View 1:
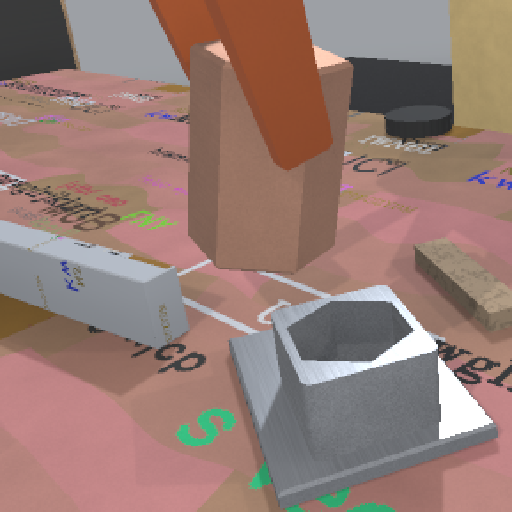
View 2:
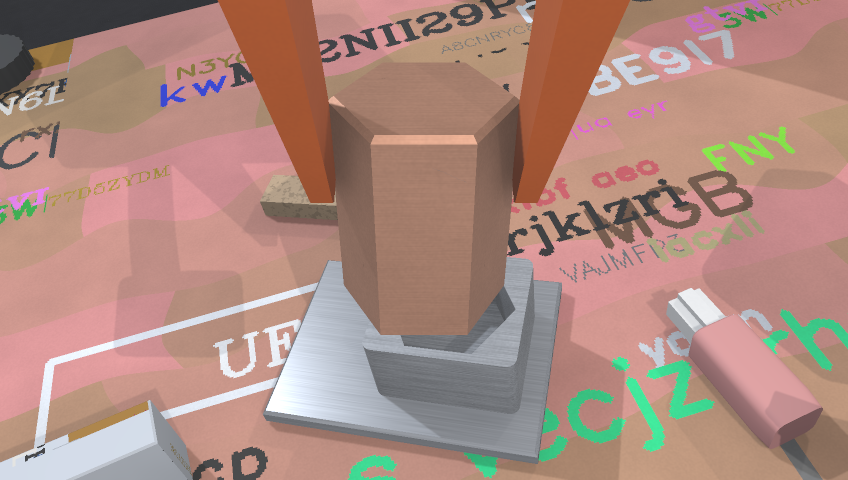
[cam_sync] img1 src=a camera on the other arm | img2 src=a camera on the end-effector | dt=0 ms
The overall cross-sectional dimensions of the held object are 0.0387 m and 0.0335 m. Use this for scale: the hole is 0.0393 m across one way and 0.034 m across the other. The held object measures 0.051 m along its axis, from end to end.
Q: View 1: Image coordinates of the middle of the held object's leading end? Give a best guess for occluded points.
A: [261, 244]
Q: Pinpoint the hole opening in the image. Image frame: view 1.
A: [349, 329]
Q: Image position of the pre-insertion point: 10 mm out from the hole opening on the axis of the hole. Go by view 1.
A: [346, 299]
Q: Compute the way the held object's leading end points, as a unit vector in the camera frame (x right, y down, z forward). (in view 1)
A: [-0.13, 0.91, 0.40]
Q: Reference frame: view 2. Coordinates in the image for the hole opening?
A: [449, 302]
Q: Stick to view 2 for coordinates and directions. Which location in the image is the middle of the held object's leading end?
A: [424, 288]
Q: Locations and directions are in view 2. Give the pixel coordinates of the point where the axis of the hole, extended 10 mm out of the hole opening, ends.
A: [446, 280]
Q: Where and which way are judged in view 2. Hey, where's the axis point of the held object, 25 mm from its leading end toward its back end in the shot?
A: [424, 204]
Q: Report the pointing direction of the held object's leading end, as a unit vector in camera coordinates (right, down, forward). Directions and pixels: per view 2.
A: [0.00, 0.79, 0.62]
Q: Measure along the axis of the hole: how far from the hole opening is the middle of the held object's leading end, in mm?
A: 33.7 mm
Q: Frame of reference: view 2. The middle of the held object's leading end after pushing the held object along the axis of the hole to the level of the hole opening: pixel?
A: [439, 365]
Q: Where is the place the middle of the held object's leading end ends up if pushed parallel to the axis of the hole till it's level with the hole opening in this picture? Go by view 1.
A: [278, 350]
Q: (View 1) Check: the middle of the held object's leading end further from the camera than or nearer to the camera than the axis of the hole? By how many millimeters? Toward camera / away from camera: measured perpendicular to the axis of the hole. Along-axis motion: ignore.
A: 6.0 mm nearer
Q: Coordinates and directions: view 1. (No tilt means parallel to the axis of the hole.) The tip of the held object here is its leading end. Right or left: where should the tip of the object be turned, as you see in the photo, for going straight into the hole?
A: right
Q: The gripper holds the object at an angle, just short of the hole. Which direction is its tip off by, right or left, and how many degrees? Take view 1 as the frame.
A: Left, 11 degrees
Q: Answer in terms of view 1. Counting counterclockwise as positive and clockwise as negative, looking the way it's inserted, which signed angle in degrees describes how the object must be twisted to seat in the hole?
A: -14°
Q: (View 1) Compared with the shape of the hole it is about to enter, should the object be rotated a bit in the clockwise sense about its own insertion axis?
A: Yes
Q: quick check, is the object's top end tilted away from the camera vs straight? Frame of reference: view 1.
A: no
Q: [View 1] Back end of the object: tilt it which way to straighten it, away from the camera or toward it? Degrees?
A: Away from the camera, 3°
